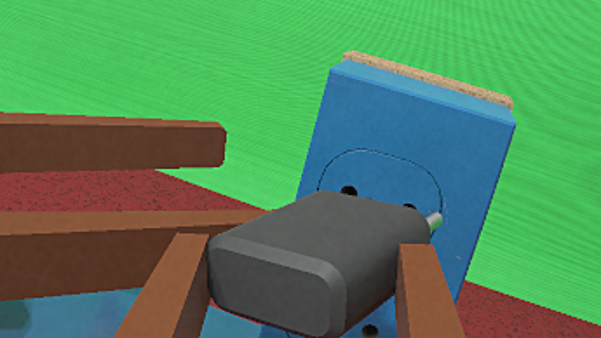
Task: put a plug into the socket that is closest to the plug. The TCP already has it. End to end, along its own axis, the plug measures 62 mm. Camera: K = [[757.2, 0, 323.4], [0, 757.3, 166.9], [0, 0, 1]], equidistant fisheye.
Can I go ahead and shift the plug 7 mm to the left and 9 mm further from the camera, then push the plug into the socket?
No. Tilt the plug's tail end 20° to the right and 7° nearer to the camera, pivoting on its leading end. Roll it 12° clockwise, as seen from its tail end. Then make that move, and guide it straight in.
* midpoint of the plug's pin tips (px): [402, 211]
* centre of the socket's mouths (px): [378, 203]
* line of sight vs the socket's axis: 16°
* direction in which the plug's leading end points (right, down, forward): [0.51, -0.20, 0.83]
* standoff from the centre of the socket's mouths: 32 mm
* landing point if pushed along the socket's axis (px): [409, 182]
